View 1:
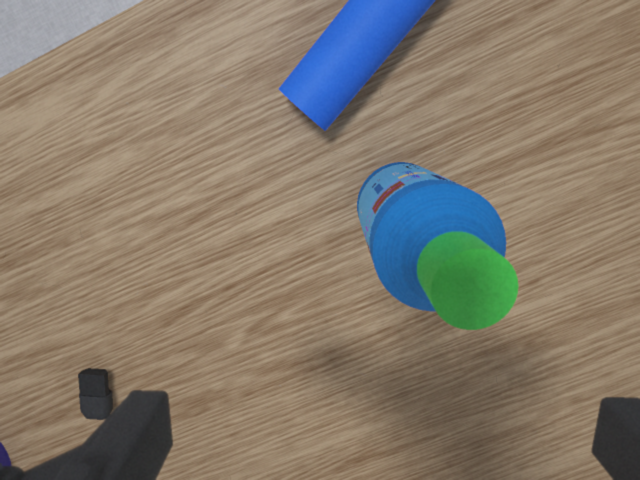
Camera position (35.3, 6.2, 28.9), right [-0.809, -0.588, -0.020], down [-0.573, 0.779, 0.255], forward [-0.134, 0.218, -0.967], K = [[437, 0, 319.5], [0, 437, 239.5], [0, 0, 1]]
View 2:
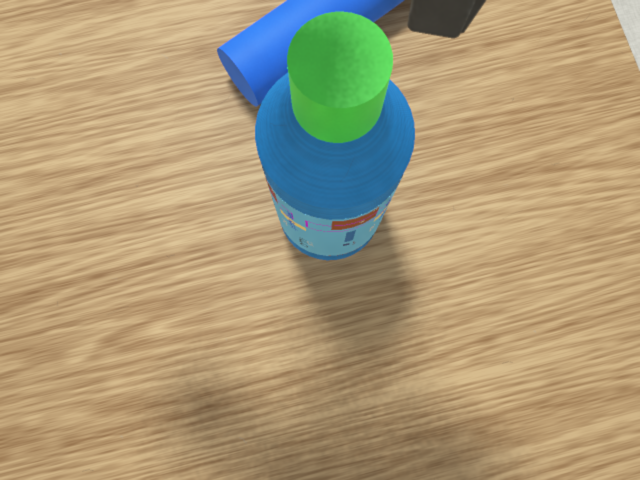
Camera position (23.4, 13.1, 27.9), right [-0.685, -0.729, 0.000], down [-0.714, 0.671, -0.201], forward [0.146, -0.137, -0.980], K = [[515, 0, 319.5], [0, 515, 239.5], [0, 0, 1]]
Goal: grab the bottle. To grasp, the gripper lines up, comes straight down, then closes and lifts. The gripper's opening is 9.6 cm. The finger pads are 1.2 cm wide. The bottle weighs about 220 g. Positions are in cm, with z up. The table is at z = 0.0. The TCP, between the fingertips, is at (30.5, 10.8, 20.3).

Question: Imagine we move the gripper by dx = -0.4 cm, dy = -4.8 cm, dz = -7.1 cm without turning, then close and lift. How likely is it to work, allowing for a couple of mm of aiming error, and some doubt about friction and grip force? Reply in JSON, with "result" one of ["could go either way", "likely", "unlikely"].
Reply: {"result": "unlikely"}
